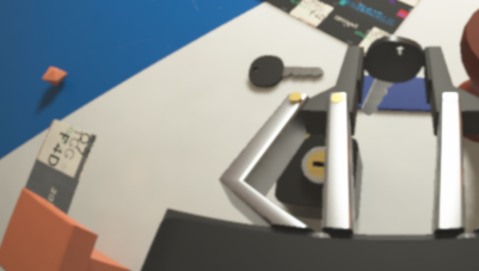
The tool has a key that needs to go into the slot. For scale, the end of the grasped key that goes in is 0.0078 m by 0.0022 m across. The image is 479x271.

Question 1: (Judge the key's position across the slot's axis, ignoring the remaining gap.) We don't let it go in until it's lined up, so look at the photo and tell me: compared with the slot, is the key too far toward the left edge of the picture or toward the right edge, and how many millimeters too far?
Toward the right edge, 27.8 mm
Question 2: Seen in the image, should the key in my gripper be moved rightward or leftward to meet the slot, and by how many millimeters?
Leftward, 27.8 mm
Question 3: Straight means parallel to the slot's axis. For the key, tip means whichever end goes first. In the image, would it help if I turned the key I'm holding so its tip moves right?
Yes
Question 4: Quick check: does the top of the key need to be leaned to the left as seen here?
Yes.
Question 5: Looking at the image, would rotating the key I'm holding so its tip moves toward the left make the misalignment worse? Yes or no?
Yes
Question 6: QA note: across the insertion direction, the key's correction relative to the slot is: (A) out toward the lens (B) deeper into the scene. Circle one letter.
A
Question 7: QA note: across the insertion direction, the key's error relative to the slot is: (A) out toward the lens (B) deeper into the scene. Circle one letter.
B
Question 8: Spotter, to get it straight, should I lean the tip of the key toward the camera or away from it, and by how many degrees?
Away from the camera, 3°
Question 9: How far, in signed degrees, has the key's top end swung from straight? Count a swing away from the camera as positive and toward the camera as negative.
+3°
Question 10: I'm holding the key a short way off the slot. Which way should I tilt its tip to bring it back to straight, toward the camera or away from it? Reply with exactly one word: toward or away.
away
